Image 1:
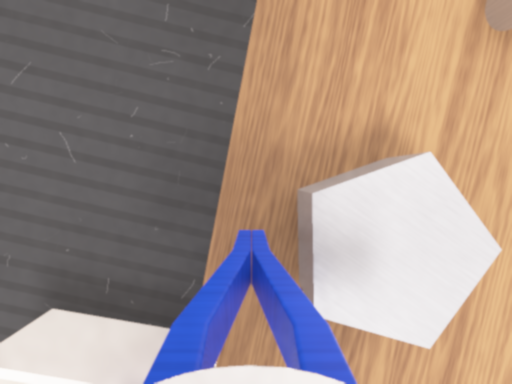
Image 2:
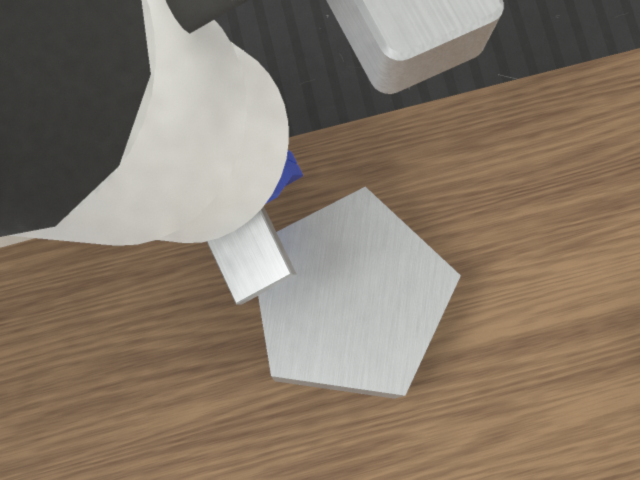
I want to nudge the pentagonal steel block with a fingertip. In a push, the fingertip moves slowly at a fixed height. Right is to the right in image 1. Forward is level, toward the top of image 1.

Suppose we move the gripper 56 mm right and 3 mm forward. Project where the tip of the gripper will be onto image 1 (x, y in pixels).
[363, 240]

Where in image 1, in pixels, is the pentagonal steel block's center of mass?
[377, 242]

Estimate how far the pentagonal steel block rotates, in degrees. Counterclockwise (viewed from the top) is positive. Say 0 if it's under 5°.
0

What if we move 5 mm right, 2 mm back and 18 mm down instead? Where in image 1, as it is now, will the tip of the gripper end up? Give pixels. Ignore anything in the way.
[259, 242]
